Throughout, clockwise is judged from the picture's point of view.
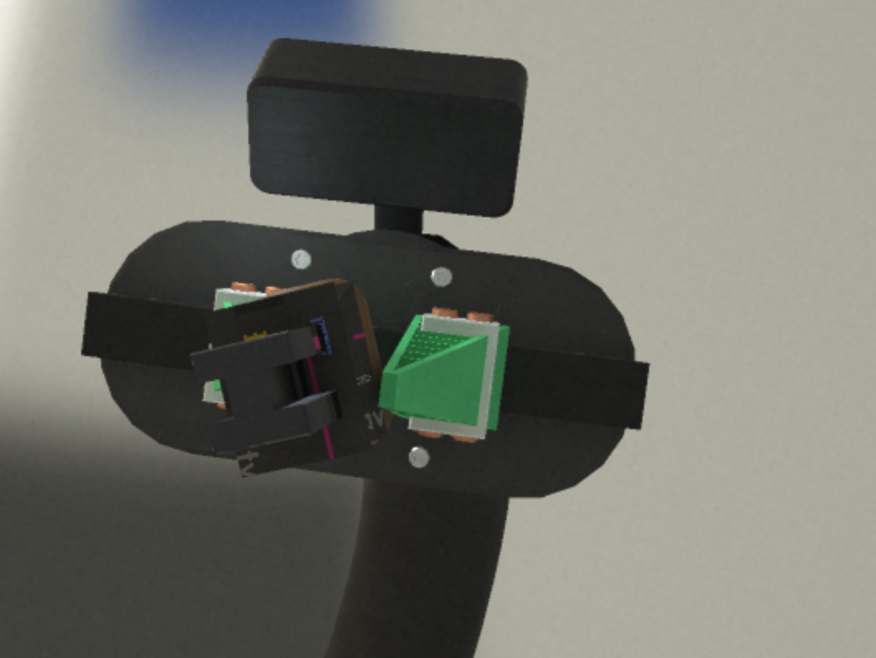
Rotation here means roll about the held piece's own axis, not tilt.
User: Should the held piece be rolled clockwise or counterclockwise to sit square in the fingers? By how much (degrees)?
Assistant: 20° clockwise
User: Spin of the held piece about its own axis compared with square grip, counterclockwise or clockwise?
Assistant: Counterclockwise
